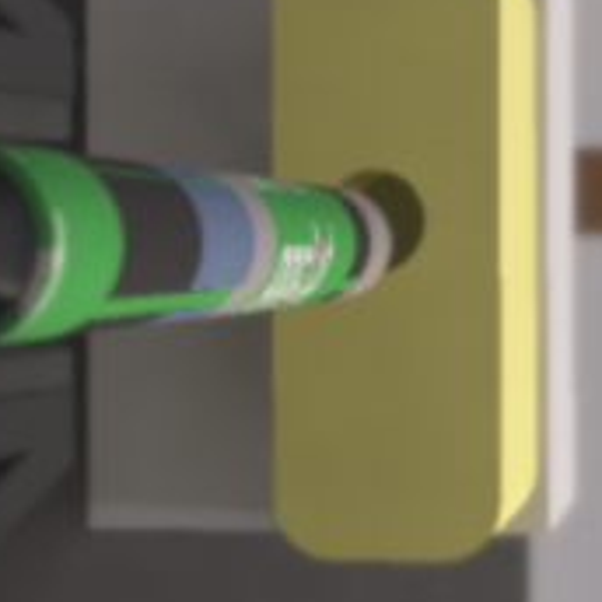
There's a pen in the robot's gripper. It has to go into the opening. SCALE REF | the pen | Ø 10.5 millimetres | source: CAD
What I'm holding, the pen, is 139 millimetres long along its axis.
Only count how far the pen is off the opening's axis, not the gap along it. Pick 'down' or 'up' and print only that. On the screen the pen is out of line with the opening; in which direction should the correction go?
up
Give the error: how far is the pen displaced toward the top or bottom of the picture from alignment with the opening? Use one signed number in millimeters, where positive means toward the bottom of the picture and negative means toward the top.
+2.3 mm
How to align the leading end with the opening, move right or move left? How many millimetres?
0.1 mm left
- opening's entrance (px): x=373, y=221
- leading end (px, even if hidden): x=336, y=243
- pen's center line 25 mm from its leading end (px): x=292, y=243
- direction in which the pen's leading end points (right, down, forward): [0.15, 0.00, 0.99]
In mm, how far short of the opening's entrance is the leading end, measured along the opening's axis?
Can't tell exactly from nearly end-on: about 22 to 51 mm. A side view would help.
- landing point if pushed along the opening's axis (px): x=373, y=243
